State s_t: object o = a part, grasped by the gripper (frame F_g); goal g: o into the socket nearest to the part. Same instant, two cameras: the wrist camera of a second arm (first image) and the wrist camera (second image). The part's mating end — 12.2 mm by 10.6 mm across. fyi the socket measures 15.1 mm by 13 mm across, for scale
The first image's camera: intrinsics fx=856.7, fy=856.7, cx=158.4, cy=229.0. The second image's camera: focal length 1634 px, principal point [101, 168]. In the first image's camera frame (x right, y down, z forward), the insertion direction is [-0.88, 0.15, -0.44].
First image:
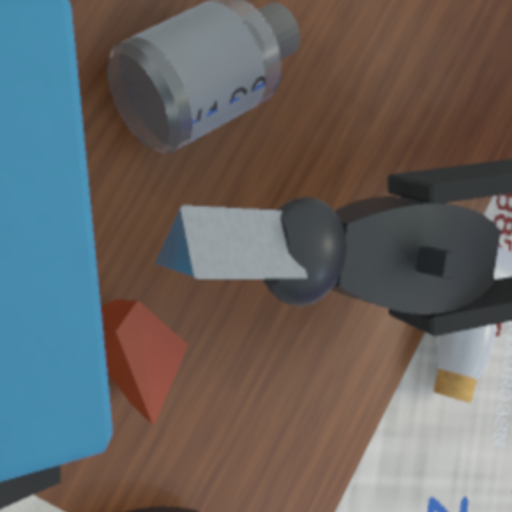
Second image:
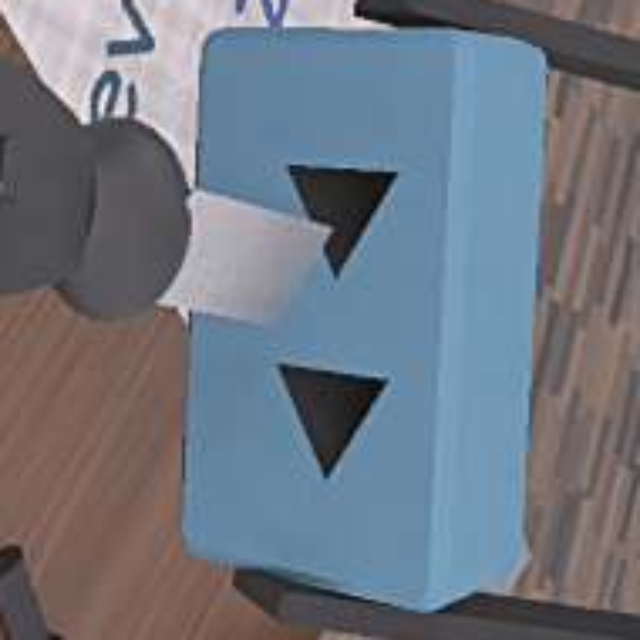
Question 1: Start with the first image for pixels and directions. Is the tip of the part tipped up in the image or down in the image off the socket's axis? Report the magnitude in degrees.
up, 9°

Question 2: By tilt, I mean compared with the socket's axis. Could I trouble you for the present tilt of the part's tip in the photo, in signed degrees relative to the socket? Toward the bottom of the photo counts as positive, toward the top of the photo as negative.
-9°

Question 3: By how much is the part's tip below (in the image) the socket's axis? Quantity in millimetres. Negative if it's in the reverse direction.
-4.3

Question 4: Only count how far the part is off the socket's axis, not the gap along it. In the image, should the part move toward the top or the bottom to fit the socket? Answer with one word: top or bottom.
bottom

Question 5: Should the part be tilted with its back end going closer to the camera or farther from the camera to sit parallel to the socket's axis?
closer

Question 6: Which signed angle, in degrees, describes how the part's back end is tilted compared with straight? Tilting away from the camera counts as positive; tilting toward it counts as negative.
+8°

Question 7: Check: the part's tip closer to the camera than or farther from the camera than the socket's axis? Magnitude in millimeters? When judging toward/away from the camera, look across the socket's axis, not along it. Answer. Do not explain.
closer, 4.7 mm

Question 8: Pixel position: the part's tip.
[175, 249]

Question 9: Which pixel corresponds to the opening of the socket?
[66, 297]

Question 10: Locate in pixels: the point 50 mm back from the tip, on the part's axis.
[391, 253]

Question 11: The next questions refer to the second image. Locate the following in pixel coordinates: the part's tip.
[283, 260]

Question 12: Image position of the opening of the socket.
[339, 205]

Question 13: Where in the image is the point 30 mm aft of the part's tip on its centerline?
[93, 213]

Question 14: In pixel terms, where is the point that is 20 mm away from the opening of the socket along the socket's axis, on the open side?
[245, 209]

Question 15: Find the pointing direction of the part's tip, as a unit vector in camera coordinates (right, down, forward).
[0.67, 0.19, 0.72]

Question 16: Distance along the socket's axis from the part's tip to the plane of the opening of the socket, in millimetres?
17.9 mm

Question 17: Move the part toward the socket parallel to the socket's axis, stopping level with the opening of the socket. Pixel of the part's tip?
[365, 253]

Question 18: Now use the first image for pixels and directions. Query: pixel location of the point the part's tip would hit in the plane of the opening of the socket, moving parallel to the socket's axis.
[71, 267]
